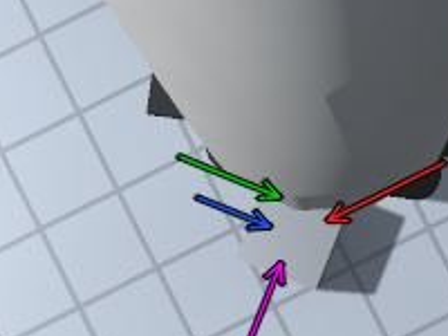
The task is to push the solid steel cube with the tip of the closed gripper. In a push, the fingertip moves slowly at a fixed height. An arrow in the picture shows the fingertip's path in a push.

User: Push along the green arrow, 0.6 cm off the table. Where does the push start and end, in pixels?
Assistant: From (179, 156) to (278, 196)

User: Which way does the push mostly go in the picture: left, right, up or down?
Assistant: right

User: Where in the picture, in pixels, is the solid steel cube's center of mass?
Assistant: (293, 235)

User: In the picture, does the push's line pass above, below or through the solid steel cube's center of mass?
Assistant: Above it

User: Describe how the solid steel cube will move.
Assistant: It slides, and turns clockwise by about 25° (seen from above).
